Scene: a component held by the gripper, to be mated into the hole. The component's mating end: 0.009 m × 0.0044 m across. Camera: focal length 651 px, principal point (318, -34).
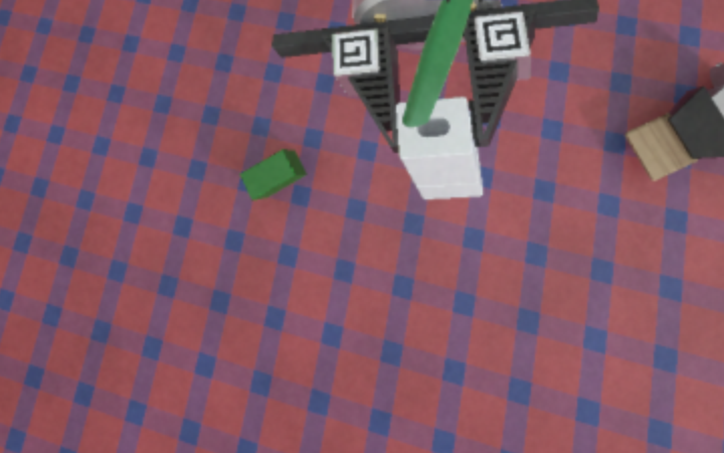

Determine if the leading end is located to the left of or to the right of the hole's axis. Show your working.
Leading end at (414, 123), hole at (433, 127)
Gap along the axis ≈ 9.1 mm
Pushed straight in, it lands at (418, 132)
Its miss has a component of 15.8 px left
Scale that way ≈ 3.01 px/mm
Offset = 15.8 / 3.01 = 5.2 mm
Answer: left
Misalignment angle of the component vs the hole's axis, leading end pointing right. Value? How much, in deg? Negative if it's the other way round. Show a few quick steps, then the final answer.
Leading end at (414, 123)
50 mm back along its center line: (436, 58)
If it were straight, that would be at (386, 59)
The difference has a component of 46.7 px right
At about 3.89 px/mm, that's 46.7 / 3.89 = 12.0 mm
Its back end leans asin(12.0 / 50) = 14° that way, so its leading end points left
Answer: -14
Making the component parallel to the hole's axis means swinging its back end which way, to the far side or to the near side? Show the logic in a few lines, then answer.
Leading end at (414, 123)
50 mm back along its center line: (436, 58)
If it were straight, that would be at (386, 59)
The difference has a component of 14.9 px to the near side
At about 3.56 px/mm, that's 14.9 / 3.56 = 4.2 mm
Its back end leans asin(4.2 / 50) = 5° that way, so its leading end points to the far side
Answer: far side
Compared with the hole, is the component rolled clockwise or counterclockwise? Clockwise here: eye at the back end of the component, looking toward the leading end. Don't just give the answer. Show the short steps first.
Across its leading end, its midline runs from (406, 125) to (422, 121)
Matched to the hole, that would run from (405, 123) to (422, 123)
So it's rolled about 14° counterclockwise
Answer: counterclockwise
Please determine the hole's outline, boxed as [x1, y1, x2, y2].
[416, 117, 450, 137]
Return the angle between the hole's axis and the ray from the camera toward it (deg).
19
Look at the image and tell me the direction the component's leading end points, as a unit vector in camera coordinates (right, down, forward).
[0.01, 0.53, 0.85]
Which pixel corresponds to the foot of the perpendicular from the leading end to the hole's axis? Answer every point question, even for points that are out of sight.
(429, 118)
